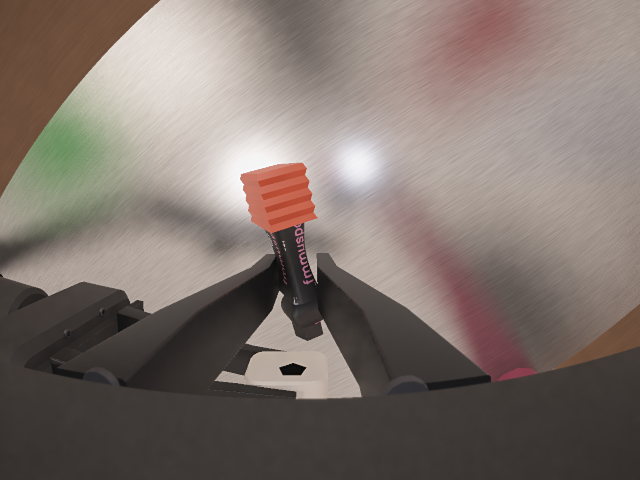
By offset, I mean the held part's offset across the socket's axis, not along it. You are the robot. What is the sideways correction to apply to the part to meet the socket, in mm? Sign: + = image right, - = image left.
-9 mm
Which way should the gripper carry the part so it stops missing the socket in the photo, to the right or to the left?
It should carry it to the left.
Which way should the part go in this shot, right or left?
It should go left.
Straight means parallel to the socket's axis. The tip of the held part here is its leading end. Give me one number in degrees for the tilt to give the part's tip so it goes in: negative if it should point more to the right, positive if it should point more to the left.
+12°
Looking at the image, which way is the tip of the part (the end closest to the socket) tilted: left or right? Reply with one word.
right
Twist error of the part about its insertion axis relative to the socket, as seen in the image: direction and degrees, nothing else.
counterclockwise 23°
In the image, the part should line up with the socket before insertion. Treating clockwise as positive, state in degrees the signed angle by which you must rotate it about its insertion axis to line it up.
+23°
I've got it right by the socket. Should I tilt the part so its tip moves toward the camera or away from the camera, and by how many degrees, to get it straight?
Tip toward the camera, 8°
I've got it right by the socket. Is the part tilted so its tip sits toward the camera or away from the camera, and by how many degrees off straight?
Tip away from the camera, 8°
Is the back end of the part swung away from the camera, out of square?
No
